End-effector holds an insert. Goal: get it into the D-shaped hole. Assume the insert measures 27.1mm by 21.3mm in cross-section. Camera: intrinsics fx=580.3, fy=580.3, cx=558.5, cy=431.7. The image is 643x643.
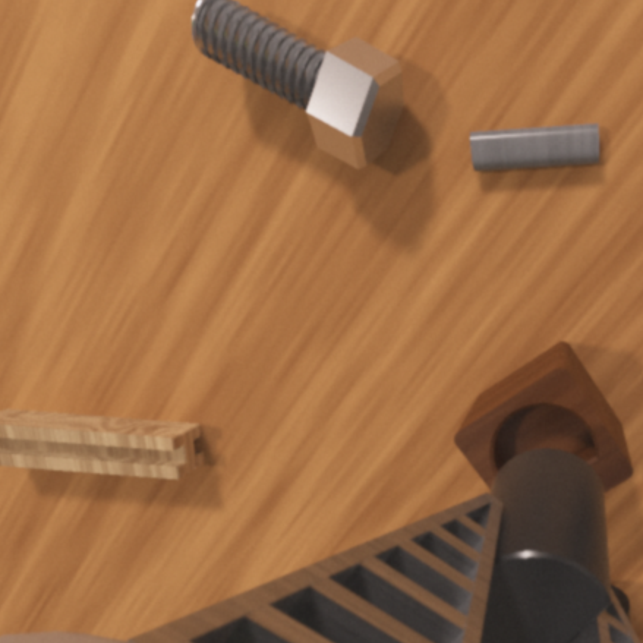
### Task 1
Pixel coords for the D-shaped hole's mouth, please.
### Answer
(544, 455)

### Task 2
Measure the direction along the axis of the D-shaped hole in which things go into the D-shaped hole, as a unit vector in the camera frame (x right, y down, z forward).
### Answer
[0.02, -0.33, 0.94]

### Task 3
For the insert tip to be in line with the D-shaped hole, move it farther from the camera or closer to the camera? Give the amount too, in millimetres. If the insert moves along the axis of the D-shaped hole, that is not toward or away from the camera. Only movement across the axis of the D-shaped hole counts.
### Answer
Closer, 1.9 mm

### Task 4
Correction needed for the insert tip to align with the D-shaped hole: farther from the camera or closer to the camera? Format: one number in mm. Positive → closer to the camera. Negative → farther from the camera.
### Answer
1.9

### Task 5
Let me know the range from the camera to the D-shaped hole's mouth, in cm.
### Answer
15.7 cm

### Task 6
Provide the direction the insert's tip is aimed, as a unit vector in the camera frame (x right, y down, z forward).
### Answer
[0.04, -0.38, 0.92]

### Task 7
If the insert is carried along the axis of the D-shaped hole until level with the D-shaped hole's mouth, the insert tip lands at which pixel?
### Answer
(551, 462)

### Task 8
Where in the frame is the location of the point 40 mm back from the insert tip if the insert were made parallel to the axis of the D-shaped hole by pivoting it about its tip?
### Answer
(538, 603)

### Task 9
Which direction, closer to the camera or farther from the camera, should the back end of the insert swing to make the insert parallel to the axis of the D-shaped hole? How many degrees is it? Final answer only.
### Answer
Closer, 3°

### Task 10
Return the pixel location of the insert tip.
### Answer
(547, 500)

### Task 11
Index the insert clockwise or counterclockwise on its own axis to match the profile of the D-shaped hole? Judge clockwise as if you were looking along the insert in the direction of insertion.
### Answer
Clockwise

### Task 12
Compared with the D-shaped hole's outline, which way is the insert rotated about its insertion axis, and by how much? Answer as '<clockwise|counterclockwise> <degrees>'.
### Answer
counterclockwise 18

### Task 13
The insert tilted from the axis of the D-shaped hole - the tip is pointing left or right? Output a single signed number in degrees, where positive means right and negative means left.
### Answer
0
